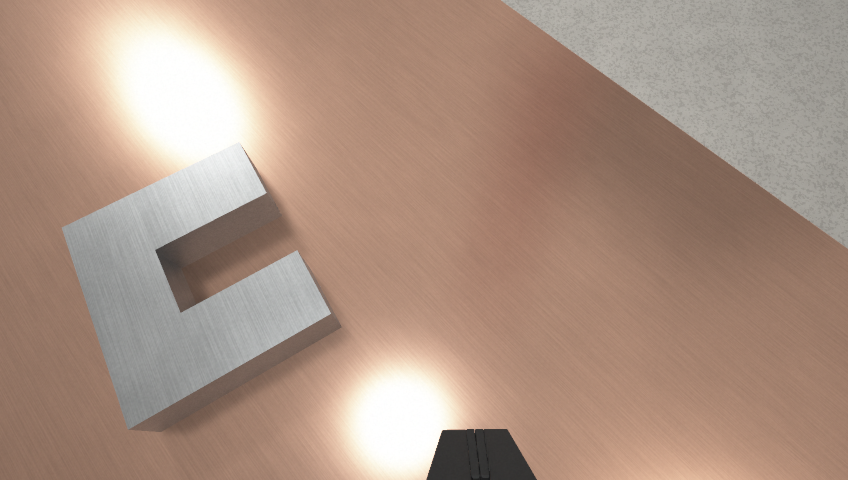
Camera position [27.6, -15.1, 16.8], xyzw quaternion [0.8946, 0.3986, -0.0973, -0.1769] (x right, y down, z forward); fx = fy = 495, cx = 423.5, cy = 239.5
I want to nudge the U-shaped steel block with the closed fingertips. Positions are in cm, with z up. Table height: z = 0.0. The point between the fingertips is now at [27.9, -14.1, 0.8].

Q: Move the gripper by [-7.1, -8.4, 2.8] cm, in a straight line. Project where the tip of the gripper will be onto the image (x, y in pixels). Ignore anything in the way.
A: [45, 442]

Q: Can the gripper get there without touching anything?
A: Yes
